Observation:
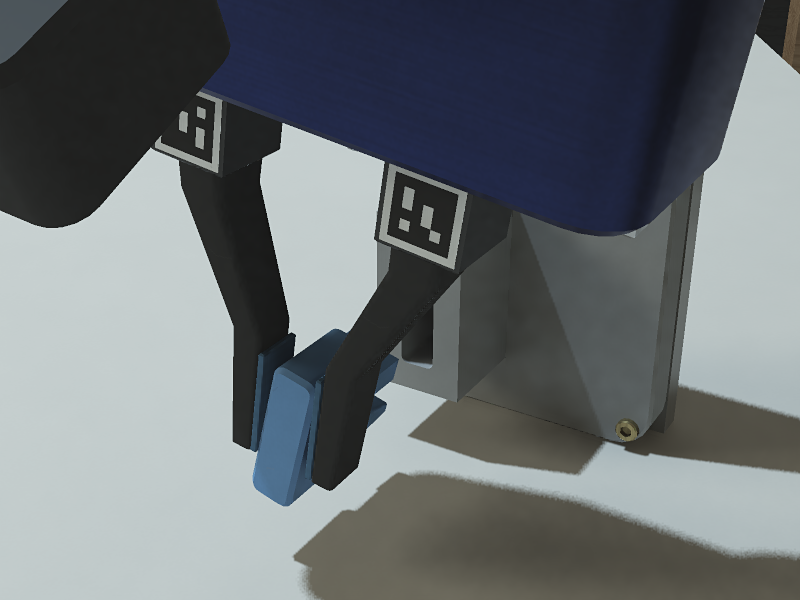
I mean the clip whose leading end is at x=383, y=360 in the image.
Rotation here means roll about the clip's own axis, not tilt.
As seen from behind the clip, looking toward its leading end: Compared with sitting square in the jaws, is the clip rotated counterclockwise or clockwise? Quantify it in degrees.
6° clockwise
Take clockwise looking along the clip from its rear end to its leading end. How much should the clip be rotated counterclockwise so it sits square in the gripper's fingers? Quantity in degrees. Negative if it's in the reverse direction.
6
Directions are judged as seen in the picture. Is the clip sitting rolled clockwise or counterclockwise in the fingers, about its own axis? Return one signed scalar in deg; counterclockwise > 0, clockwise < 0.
-6
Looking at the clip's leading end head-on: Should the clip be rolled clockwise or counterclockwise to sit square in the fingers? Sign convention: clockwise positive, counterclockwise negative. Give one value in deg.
6
